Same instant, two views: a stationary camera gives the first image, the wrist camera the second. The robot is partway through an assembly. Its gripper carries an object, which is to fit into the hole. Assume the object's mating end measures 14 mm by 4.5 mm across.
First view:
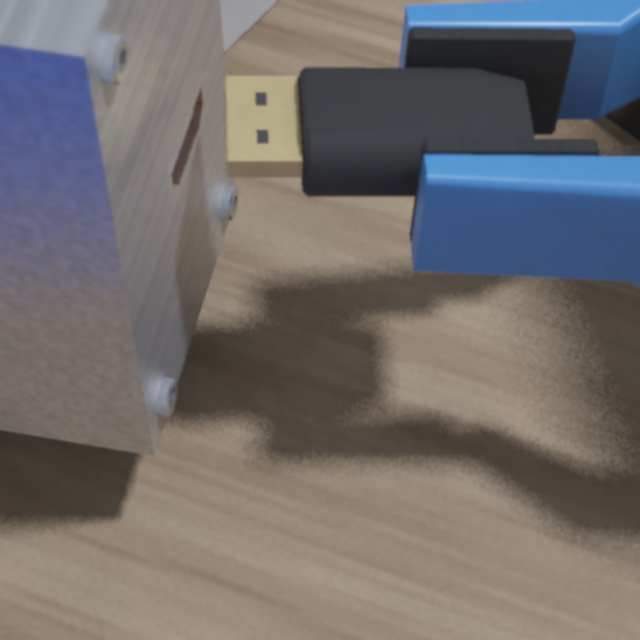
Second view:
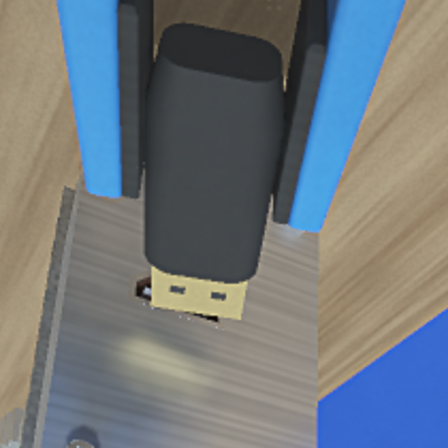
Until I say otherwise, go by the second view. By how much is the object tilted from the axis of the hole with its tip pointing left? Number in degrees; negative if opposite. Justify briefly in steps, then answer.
Tip at x=197, y=303
30 mm back along its center line: x=216, y=107
If it were straight, that would be at x=278, y=138
The difference has a component of 70.4 px left
At about 8.99 px/mm, that's 70.4 / 8.99 = 7.8 mm
Its back end leans asin(7.8 / 30) = 15° that way, so its tip points right
Answer: -15
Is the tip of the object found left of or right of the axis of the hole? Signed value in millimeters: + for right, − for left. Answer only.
2.9
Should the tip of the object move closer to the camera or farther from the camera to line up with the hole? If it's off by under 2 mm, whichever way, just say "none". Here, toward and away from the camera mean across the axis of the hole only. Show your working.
The second view: tip at x=197, y=303, hole at x=178, y=298
The first view: tip at x=225, y=131, hole at x=187, y=141
Let g be the gap along the axis, d the offset away from the second view's camera, and s the offset to the right in the second view
s ≈ 2.9 mm
In the second view it looks 0.7 mm out along the axis: 0.69 g + 0.73 d - 0.01 s = 0.7
In the first view it looks 4.1 mm out along the axis: 0.97 g + 0.12 d - 0.19 s = 4.1
Solving: g = 5.3 mm, d = -4.0 mm
Answer: farther
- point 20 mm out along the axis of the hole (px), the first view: x=349, y=166
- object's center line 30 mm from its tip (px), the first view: x=476, y=131
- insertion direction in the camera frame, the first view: [-0.98, -0.16, 0.09]
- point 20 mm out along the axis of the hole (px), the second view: x=221, y=203
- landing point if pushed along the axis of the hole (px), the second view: x=186, y=324
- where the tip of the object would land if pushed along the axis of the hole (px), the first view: x=181, y=124
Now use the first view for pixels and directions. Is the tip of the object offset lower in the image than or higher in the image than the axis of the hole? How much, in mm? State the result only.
higher, 1.9 mm
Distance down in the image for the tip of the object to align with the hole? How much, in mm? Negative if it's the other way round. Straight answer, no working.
1.9
